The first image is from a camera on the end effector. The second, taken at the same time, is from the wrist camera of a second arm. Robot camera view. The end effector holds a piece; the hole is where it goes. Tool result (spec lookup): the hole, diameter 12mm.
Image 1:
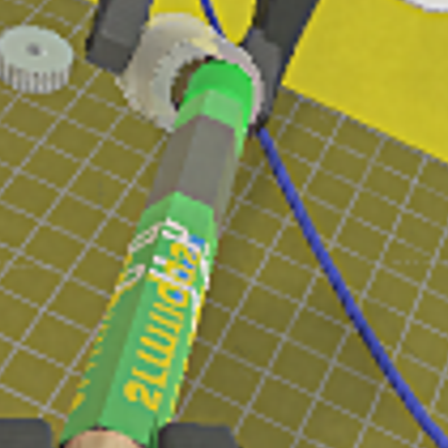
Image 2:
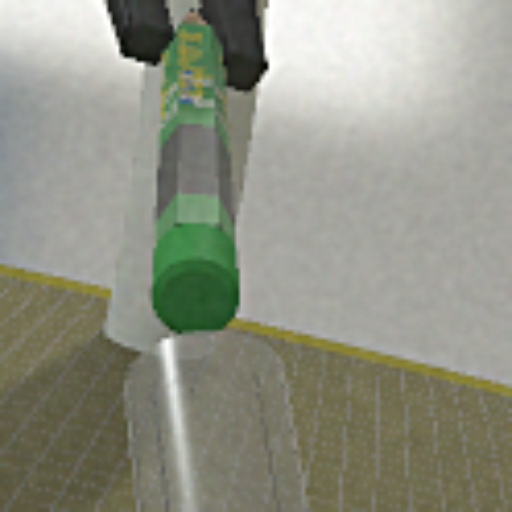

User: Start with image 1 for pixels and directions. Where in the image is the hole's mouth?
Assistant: (207, 92)
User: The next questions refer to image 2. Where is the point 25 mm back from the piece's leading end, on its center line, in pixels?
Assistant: (195, 214)
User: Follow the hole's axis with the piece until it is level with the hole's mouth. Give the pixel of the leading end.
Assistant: (206, 371)
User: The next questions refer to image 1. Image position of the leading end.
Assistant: (222, 89)
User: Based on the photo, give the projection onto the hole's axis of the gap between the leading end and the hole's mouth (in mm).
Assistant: 10.4
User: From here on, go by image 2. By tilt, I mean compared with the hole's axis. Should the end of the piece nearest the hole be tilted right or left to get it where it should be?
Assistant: right
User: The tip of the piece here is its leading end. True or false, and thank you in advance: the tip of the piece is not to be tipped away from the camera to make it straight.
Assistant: False
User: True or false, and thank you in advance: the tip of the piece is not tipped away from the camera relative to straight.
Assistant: True
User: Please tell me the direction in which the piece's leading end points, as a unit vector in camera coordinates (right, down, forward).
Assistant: [-0.07, 0.61, -0.79]
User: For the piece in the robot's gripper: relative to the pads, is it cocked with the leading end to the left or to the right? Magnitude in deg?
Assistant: 15° left
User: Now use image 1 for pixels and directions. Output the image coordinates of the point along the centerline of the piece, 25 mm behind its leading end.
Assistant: (202, 156)
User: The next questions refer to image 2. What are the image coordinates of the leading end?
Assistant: (195, 302)
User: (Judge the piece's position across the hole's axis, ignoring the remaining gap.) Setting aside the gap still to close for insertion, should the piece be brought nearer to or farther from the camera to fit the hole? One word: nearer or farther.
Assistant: farther
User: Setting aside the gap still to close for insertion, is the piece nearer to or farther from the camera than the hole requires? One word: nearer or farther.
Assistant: nearer
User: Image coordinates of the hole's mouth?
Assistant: (204, 381)
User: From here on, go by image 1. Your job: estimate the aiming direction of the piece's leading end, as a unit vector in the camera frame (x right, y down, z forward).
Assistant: [0.26, -0.55, 0.79]
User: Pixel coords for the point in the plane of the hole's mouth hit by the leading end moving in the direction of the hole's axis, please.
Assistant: (211, 82)
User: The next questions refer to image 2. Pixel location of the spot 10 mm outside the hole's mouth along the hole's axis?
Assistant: (194, 314)
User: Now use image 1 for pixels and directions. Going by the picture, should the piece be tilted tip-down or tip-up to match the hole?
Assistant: tip-down
